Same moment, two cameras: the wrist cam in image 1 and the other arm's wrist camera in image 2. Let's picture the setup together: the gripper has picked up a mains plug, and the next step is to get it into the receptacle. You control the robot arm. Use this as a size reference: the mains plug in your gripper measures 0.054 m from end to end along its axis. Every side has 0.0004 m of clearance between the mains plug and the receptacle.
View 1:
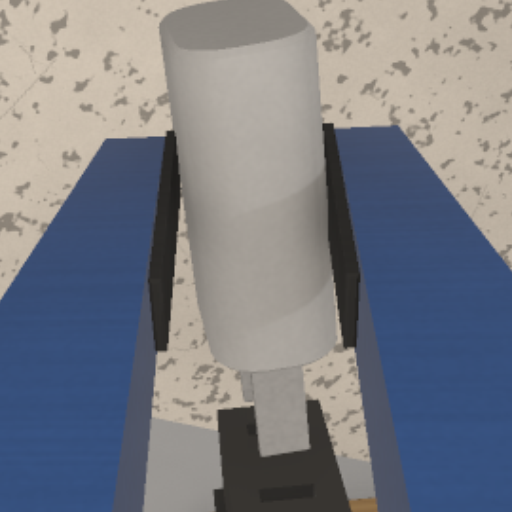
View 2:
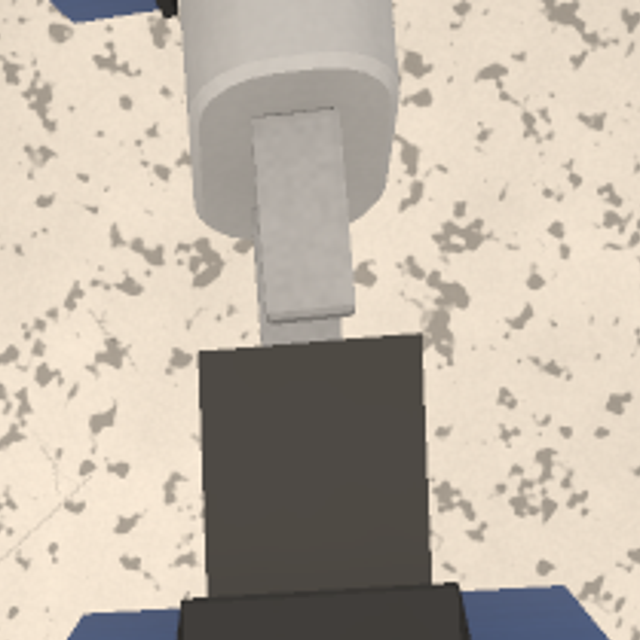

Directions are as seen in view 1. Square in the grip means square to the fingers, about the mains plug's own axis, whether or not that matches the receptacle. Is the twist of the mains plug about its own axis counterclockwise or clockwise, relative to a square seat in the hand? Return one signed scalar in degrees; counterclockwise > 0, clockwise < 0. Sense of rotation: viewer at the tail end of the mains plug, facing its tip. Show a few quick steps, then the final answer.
Across its tip, its midline runs from (251, 427) to (298, 419)
Square in the fingers, that would run from (251, 425) to (298, 421)
So it's rolled about 9° counterclockwise
=> 9
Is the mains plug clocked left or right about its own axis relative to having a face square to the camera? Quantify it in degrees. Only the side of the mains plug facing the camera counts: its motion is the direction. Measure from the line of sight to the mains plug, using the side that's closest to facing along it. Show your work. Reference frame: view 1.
Across its tip, its midline runs from (251, 427) to (298, 419)
Square to the camera, that would run from (251, 425) to (298, 421)
So it's rolled about 8° right
=> right, 8°
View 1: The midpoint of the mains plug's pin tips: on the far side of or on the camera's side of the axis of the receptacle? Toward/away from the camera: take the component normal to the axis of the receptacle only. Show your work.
View 1: tip at (274, 423), receptacle at (279, 458)
View 2: tip at (308, 356), receptacle at (310, 392)
Let g be the gap along the axis, d the offset away from view 1's camera, and s the offset to the right in view 1
s ≈ -0.4 mm
In view 1 it looks 4.7 mm out along the axis: 0.72 g + 0.69 d = 4.7
In view 2 it looks 2.7 mm out along the axis: 0.96 g - 0.29 d + 0.04 s = 2.7
Solving: g = 3.7 mm, d = 2.9 mm
=> far side
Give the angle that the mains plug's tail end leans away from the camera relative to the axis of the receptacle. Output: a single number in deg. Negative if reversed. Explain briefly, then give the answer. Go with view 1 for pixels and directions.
If it were straight, the mains plug would be seen about 48° from end-on
It's seen about 54° from end-on
Its tail end leans 54 - 48 = 6° away from the camera, so its tip points towards the camera
=> 6
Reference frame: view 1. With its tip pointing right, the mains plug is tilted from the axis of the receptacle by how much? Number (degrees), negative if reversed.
3
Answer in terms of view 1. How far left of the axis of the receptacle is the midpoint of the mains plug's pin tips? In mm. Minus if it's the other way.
0.4
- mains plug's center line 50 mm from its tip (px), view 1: (236, 60)
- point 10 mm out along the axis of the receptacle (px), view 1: (277, 401)
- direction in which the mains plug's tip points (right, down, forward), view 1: [0.16, 0.88, 0.45]
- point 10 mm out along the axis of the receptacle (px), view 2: (305, 258)
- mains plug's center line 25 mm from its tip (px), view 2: (283, 53)
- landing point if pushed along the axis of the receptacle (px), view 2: (310, 404)
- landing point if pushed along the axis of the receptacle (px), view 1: (275, 443)
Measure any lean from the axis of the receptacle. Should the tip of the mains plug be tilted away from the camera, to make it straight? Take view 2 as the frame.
Yes
